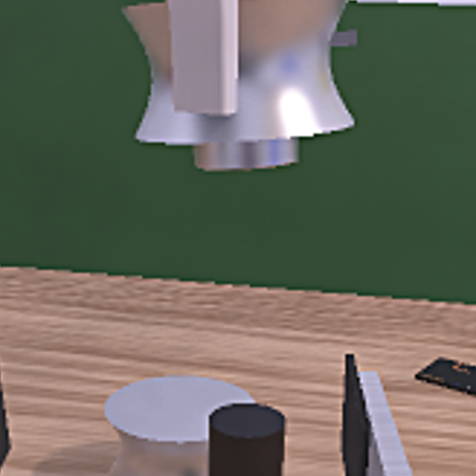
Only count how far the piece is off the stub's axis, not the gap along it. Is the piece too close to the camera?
No.
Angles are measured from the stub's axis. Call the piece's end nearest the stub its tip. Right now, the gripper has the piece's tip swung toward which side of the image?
Right
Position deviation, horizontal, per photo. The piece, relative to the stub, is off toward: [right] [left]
Left
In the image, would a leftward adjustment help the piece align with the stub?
No
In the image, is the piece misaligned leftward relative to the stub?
Yes
